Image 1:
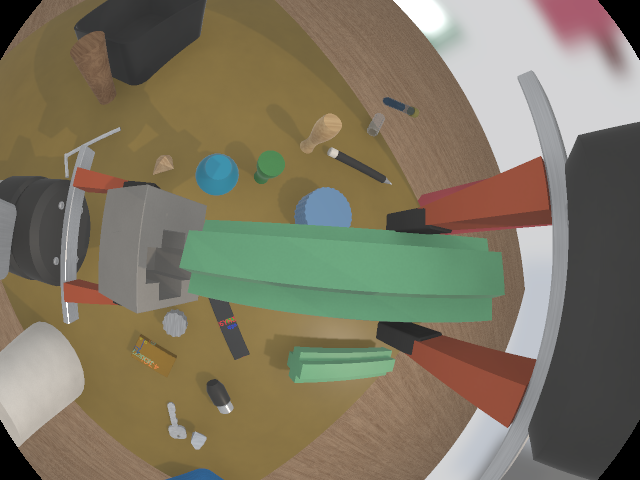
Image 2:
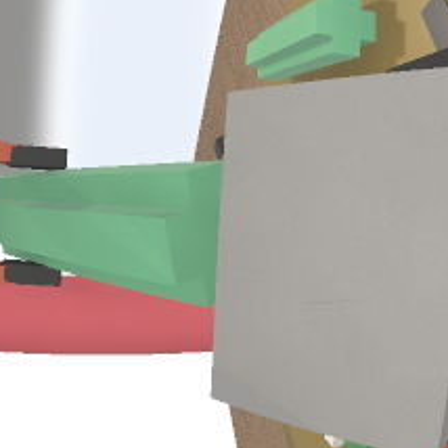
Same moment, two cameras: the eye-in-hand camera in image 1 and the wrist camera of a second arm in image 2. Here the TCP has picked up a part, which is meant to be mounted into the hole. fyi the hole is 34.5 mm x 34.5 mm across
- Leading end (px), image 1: (205,259)
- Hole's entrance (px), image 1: (171,265)
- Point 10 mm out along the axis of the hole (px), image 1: (185,268)
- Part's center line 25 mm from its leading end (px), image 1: (252,265)
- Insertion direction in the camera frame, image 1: [-0.98, -0.09, 0.17]
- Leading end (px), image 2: (219,232)
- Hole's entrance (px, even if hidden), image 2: (285,214)
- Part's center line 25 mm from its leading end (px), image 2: (153,227)
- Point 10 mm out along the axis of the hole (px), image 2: (248,212)
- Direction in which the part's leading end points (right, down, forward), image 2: [0.79, -0.03, -0.61]
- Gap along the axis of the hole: 20.6 mm
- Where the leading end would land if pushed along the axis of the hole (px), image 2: (290,239)
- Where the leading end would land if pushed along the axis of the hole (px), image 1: (176,254)

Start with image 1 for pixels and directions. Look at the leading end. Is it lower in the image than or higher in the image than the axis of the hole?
Higher

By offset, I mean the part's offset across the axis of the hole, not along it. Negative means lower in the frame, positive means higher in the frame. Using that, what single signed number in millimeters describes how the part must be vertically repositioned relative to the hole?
-5.8 mm

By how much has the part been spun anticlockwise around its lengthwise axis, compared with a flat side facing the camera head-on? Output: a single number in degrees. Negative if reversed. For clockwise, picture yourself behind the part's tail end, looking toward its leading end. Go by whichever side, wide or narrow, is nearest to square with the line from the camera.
-11

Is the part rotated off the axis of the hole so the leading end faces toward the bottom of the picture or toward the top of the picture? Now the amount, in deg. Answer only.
1° down

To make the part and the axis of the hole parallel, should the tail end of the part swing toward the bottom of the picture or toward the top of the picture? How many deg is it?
1° down

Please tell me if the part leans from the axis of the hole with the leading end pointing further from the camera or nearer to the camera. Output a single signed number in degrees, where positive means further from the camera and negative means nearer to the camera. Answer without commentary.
-1

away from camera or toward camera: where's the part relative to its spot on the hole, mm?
away from camera, 1.9 mm

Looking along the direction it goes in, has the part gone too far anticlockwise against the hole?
No

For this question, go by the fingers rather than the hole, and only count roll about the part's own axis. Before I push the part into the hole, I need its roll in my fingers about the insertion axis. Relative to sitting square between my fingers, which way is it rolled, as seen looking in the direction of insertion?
Clockwise

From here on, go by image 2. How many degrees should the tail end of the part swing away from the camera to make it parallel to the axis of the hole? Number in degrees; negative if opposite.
-1
